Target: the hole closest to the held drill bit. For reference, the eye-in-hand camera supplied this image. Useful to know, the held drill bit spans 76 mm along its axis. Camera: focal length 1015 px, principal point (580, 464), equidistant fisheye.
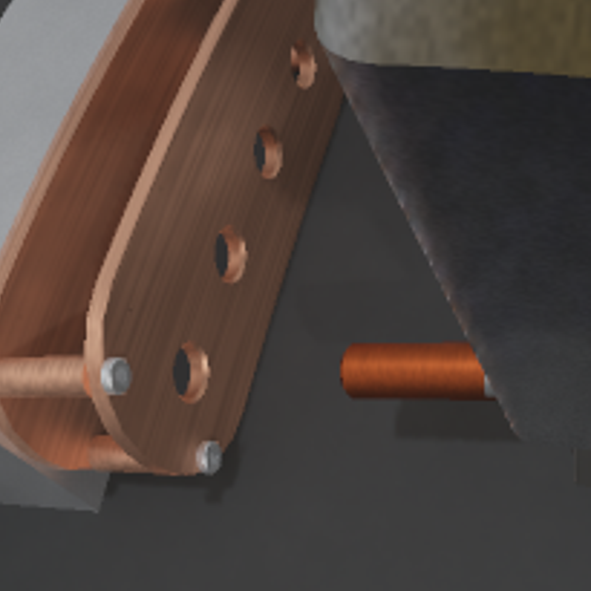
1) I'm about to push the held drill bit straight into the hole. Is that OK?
Yes. It's lined up and straight, so guide it straight in.
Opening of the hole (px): (191, 372)
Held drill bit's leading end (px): (349, 371)
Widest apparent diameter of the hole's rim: 54 px
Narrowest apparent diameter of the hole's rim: 30 px
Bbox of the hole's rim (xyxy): [175, 345, 206, 399]
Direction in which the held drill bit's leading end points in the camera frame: [-0.97, -0.03, 0.23]
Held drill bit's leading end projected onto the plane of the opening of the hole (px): (191, 372)
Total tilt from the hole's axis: 0°
